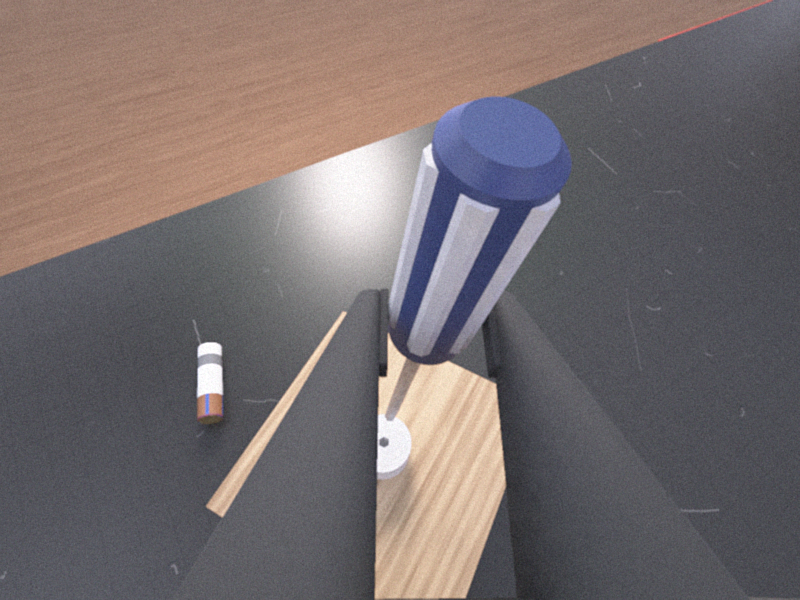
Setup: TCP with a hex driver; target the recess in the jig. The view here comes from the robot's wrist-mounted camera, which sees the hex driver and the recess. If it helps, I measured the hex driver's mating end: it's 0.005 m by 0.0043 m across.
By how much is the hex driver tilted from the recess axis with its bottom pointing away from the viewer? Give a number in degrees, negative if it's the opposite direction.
+3
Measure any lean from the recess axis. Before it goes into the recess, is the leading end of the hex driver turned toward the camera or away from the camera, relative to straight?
away
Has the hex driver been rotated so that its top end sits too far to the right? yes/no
yes
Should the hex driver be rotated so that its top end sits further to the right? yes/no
no
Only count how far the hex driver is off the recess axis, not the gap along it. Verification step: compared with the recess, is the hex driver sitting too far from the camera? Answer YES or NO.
YES
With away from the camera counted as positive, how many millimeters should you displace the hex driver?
-2.5 mm
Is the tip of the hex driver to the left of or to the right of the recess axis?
right
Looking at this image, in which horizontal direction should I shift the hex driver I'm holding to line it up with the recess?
To the left.
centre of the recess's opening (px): [384, 442]
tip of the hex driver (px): [389, 416]
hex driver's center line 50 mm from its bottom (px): [406, 376]
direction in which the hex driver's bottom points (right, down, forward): [-0.13, 0.50, 0.85]
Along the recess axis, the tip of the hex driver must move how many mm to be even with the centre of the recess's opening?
Unclear from nearly end-on: probably 13 to 36 mm. A side view would settle it.
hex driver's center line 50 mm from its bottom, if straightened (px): [391, 369]
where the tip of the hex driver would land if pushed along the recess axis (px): [389, 436]
